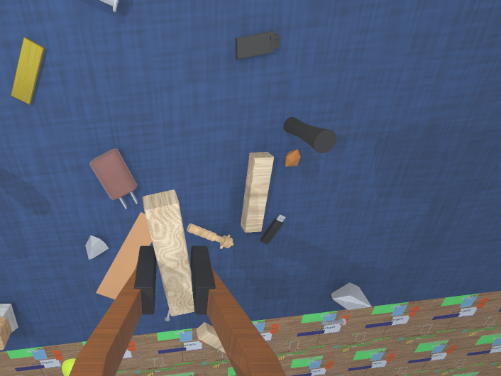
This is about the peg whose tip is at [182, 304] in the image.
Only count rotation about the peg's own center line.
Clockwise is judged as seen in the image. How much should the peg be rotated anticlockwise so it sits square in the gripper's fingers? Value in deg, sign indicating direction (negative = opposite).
-6
